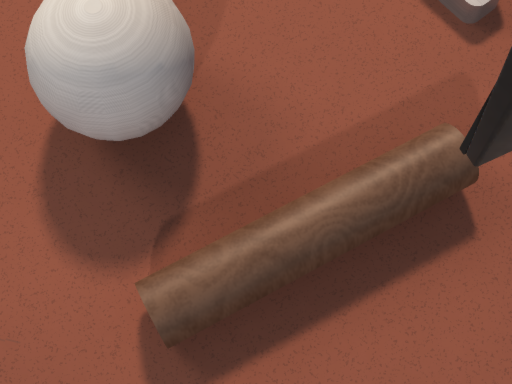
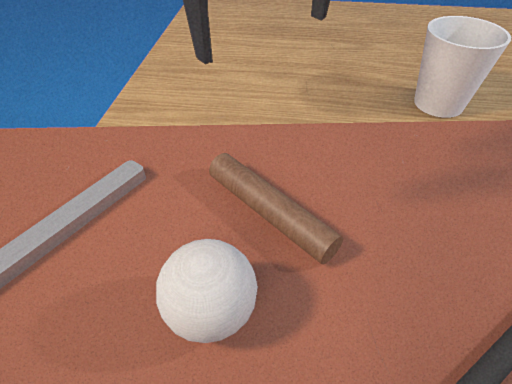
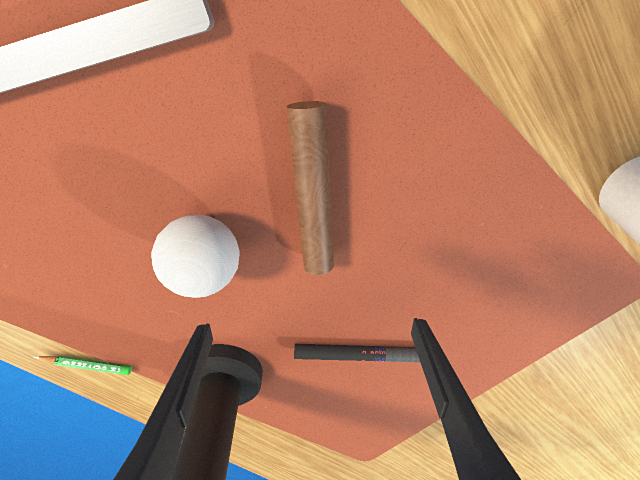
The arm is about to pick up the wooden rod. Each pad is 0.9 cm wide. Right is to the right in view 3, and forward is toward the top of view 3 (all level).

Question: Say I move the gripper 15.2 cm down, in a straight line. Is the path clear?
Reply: Yes

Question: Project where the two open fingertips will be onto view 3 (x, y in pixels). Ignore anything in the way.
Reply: [257, 186] and [362, 185]

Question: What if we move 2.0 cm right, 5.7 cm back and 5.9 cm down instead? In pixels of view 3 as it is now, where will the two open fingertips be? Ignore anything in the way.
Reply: [279, 324] and [406, 320]

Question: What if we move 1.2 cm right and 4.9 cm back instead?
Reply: [252, 400] and [421, 394]

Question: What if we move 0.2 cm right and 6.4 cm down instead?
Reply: [241, 247] and [386, 244]

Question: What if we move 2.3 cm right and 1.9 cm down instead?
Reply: [271, 298] and [449, 294]
